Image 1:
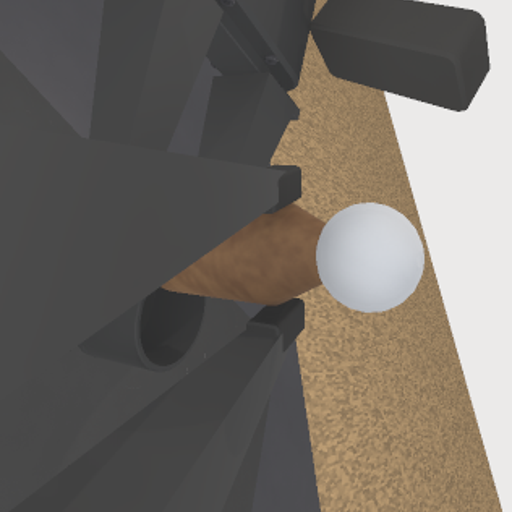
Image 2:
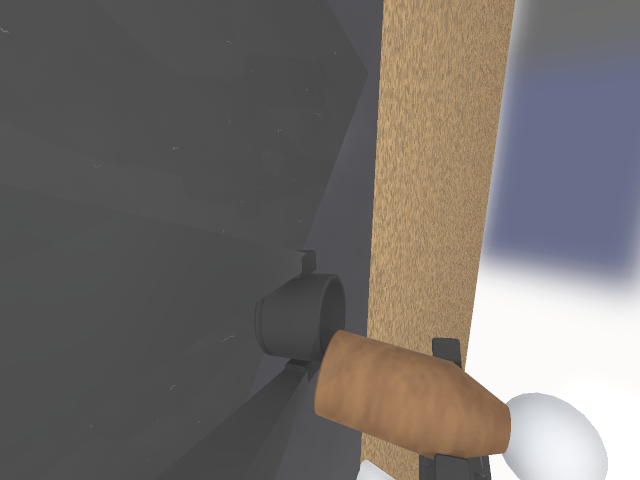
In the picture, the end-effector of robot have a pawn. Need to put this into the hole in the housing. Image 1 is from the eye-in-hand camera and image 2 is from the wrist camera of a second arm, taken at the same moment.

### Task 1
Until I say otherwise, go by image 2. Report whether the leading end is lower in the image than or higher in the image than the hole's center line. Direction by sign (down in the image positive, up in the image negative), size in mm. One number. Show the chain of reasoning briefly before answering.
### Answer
Leading end at x=328, y=370, hole at x=334, y=317
Gap along the axis ≈ 3.2 mm
Pushed straight in, it lands at x=318, y=368
Its miss has a component of 52.3 px down in the image
Scale that way ≈ 3.16 px/mm
Offset = 52.3 / 3.16 = 16.6 mm
So: 16.6
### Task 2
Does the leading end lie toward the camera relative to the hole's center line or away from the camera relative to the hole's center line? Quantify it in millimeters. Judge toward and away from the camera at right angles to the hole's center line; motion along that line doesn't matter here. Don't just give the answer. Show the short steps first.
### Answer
Image 2: leading end at x=328, y=370, hole at x=334, y=317
Image 1: leading end at x=180, y=244, hole at x=175, y=312
Let g be the gap along the axis, d the offset away from image 2's camera, and s the offset downward in image 2
s ≈ 16.5 mm
In image 2 it looks -0.6 mm out along the axis: 0.95 g + 0.3 d - 0.02 s = -0.6
In image 1 it looks -17.5 mm across the axis (down is positive): 0.87 d - 0.49 s = -17.5
Solving: g = 3.1 mm, d = -10.8 mm
So: toward, 10.8 mm
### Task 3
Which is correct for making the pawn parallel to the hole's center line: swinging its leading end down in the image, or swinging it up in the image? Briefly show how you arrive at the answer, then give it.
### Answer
Leading end at x=328, y=370
50 mm back along its center line: x=512, y=431
If it were straight, that would be at x=518, y=398
The difference has a component of 36.8 px down in the image
At about 4.43 px/mm, that's 36.8 / 4.43 = 8.3 mm
Its rear end leans asin(8.3 / 50) = 10° that way, so its leading end points up in the image
So: down
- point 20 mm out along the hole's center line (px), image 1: x=236, y=323
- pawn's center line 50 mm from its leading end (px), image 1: x=338, y=254
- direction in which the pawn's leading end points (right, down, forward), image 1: [-0.83, 0.07, 0.56]
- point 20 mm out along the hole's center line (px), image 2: x=391, y=322
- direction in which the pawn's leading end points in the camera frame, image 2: [-0.93, -0.18, 0.31]
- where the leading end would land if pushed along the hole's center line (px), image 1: x=171, y=243
